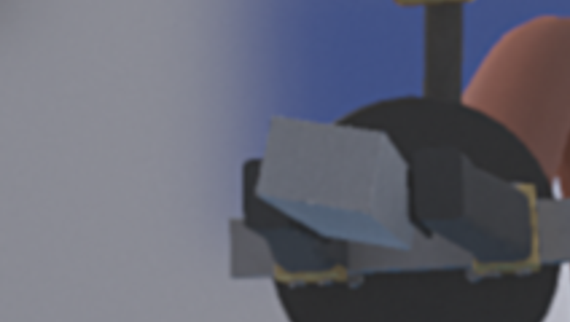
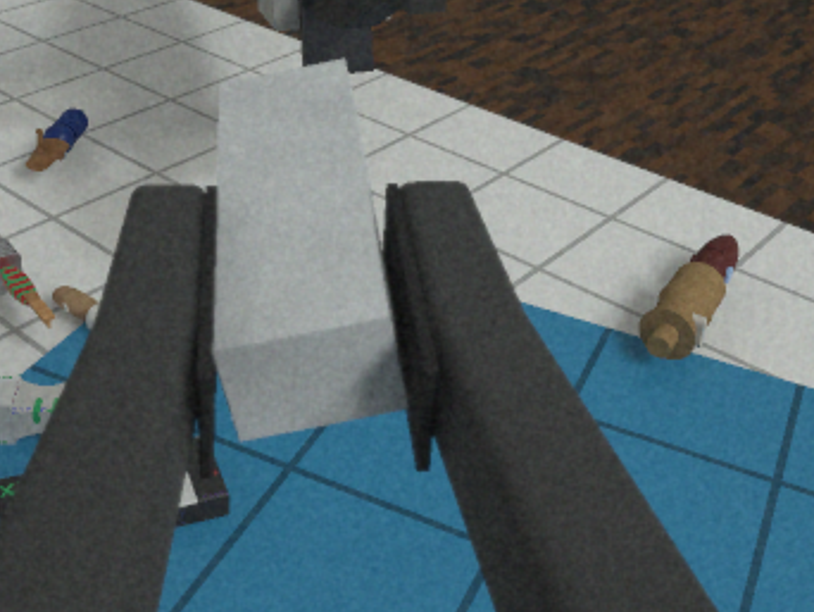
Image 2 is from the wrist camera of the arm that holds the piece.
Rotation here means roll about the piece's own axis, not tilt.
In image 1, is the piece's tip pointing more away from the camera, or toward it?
Toward
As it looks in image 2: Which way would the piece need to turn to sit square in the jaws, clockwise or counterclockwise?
Clockwise
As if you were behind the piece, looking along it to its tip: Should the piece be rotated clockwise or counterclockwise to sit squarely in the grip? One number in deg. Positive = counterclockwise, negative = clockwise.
-13
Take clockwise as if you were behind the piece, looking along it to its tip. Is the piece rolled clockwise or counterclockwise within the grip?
Counterclockwise
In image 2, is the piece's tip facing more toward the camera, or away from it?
Away
